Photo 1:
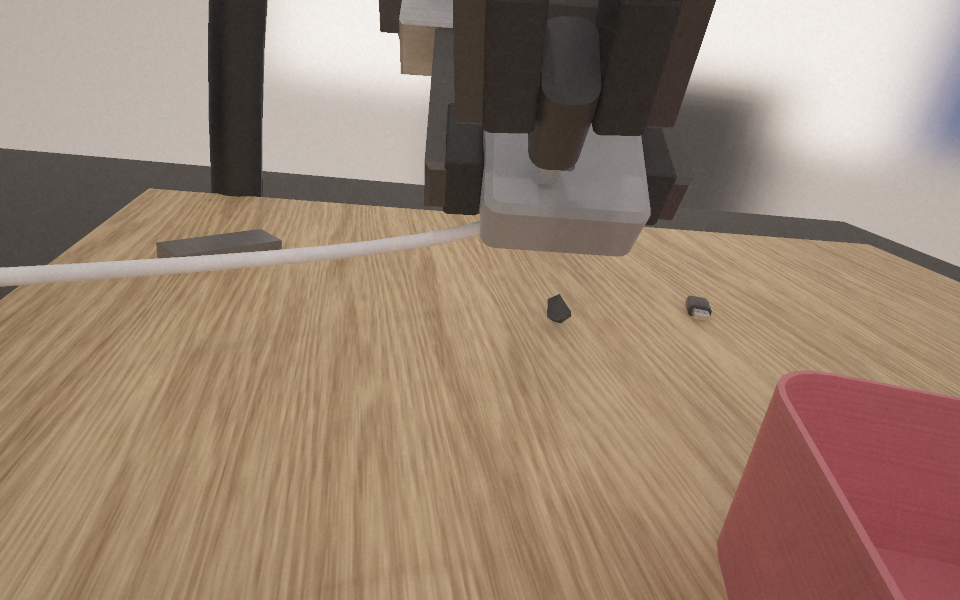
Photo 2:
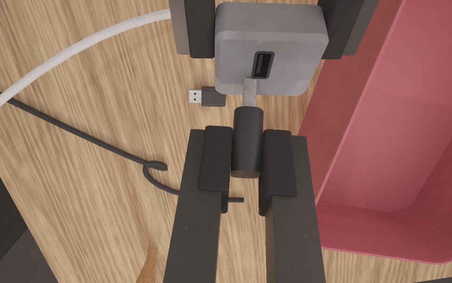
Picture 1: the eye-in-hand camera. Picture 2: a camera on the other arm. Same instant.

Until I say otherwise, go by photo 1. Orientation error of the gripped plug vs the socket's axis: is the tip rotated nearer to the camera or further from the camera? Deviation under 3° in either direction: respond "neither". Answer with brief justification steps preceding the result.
If it were straight, the gripped plug would be seen about 42° from end-on
It's seen about 30° from end-on
Its tail end leans 42 - 30 = 12° nearer to the camera, so its tip points further from the camera
Answer: further
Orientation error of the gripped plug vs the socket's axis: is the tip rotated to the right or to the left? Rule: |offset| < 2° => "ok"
ok
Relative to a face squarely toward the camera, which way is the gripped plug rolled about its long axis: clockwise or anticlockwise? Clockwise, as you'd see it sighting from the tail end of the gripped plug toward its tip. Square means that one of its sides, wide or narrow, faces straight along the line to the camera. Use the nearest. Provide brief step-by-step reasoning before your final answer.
Across its tip, its midline runs from (535, 160) to (555, 160)
Square to the camera, that would run from (536, 158) to (555, 162)
So it's rolled about 13° anticlockwise
Answer: anticlockwise
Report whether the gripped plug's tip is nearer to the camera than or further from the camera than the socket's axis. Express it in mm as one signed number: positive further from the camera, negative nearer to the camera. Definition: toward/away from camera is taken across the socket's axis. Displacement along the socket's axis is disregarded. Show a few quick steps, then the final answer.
Photo 1: tip at (545, 160), socket at (559, 146)
Photo 2: tip at (249, 85), socket at (262, 66)
Let g be the gap along the axis, d the offset away from photo 1's camera, and s the offset to the right in photo 1
s ≈ -2.2 mm
In photo 1 it looks -3.7 mm out along the axis: 0.69 g + 0.72 d + 0.01 s = -3.7
In photo 2 it looks 6.8 mm out along the axis: 0.74 g - 0.61 d + 0.28 s = 6.8
Solving: g = 3.2 mm, d = -8.2 mm
Answer: -8.2
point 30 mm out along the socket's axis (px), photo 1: (590, 38)
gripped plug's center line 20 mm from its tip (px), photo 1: (558, 108)
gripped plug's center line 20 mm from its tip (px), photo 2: (246, 135)
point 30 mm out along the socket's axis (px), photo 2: (267, 138)
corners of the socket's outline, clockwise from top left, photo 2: (257, 53), (271, 53), (266, 77), (253, 76)
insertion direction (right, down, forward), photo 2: [0.01, -0.89, 0.46]
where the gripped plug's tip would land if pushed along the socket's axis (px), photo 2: (249, 79)
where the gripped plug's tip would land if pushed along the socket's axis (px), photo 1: (543, 170)
